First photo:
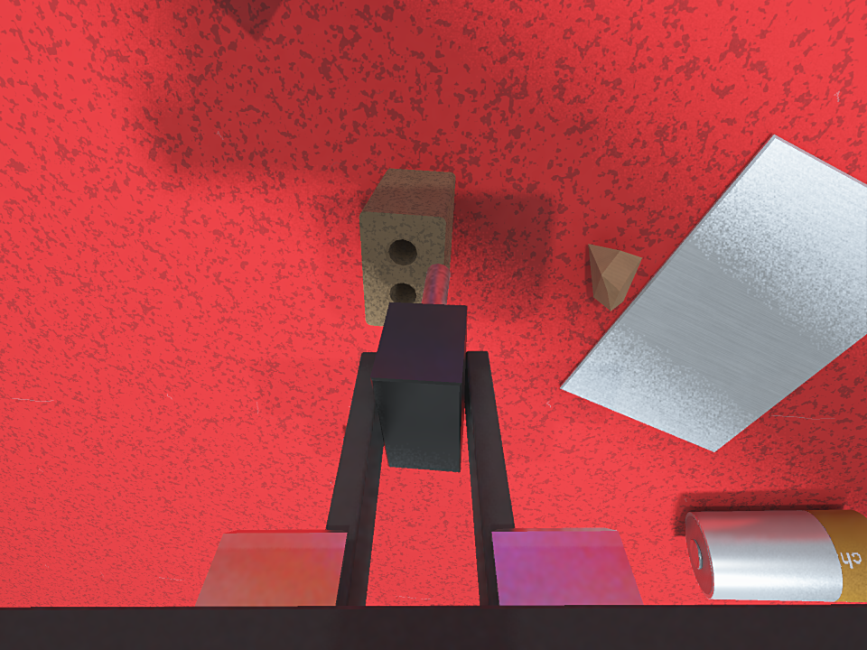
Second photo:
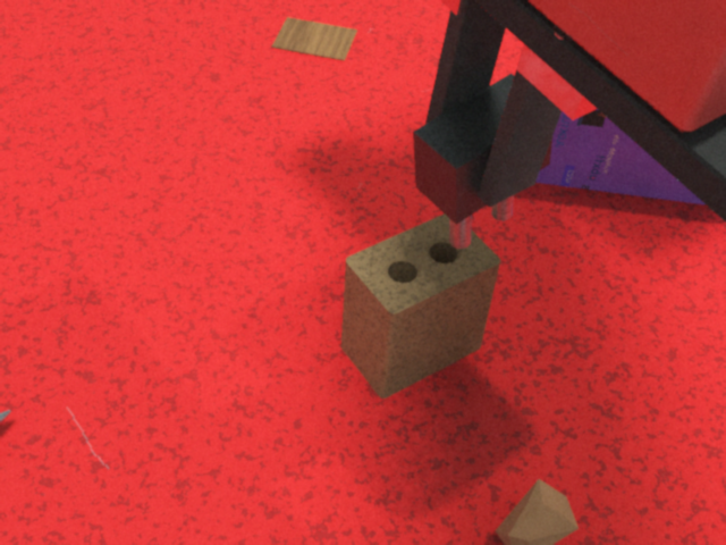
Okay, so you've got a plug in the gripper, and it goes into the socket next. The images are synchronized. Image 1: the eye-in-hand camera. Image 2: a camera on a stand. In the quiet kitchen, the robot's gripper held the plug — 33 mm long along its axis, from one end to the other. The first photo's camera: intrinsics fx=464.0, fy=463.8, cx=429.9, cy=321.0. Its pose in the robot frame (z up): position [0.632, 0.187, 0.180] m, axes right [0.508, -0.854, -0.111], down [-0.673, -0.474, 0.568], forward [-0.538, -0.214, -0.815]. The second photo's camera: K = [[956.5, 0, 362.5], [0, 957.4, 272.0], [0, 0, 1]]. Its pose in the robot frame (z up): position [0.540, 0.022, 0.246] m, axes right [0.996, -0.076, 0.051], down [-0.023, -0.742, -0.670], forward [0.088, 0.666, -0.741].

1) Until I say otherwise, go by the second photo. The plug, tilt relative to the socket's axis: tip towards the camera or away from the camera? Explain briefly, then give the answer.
Tip at [481, 226]
30 mm back along its center line: [484, 128]
If it were straight, that would be at [503, 118]
The difference has a component of 11.2 px towards the camera
At about 3.2 px/mm, that's 11.2 / 3.2 = 3.5 mm
Its tail end leans asin(3.5 / 30) = 7° that way, so its tip points away from the camera
=> Away

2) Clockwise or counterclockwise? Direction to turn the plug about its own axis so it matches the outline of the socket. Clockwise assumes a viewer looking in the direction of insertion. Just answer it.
Clockwise

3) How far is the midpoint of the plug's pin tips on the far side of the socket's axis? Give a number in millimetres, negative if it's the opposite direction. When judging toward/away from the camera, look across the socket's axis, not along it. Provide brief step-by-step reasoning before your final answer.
The second photo: tip at [481, 226], socket at [423, 260]
The first photo: tip at [439, 295], socket at [402, 275]
Let g be the gap along the axis, d the offset away from the second photo's camera, and s the offset to the right in the second photo
s ≈ 11.6 mm
In the second photo it looks 9.1 mm out along the axis: 0.69 g + 0.73 d - 0.03 s = 9.1
In the first photo it looks 1.6 mm out along the axis: 0.51 g - 0.4 d - 0.76 s = 1.6
Solving: g = 17.6 mm, d = -3.7 mm
=> -3.7

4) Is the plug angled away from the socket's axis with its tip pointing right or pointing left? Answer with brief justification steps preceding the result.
Tip at [481, 226]
30 mm back along its center line: [484, 128]
If it were straight, that would be at [503, 118]
The difference has a component of 17.0 px left
At about 5.14 px/mm, that's 17.0 / 5.14 = 3.3 mm
Its tail end leans asin(3.3 / 30) = 6° that way, so its tip points right
=> Right
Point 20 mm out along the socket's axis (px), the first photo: [387, 321]
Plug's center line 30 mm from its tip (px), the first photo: [422, 415]
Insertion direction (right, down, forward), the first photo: [0.11, -0.57, 0.82]
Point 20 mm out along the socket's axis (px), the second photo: [432, 198]
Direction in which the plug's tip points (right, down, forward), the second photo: [0.08, 0.59, 0.80]
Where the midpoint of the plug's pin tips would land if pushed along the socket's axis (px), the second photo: [470, 279]
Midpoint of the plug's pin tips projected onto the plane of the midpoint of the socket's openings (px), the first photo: [446, 257]
